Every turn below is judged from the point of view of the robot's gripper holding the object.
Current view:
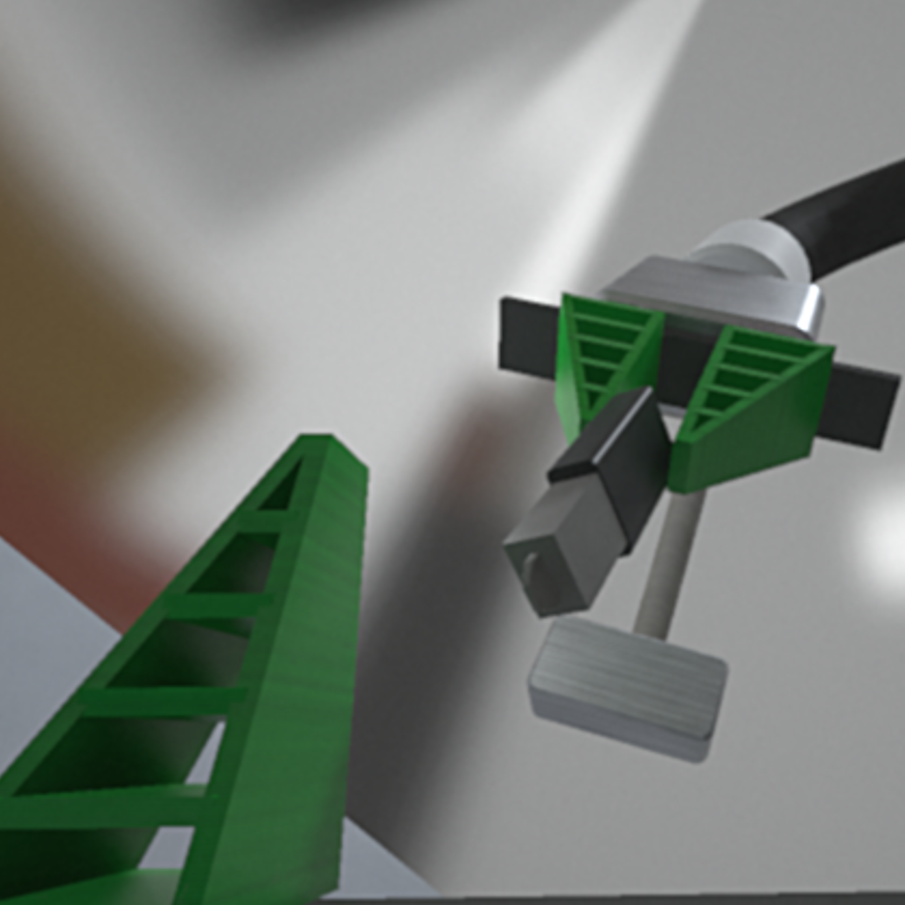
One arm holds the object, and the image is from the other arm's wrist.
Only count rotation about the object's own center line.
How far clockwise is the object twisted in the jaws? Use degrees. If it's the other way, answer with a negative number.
28
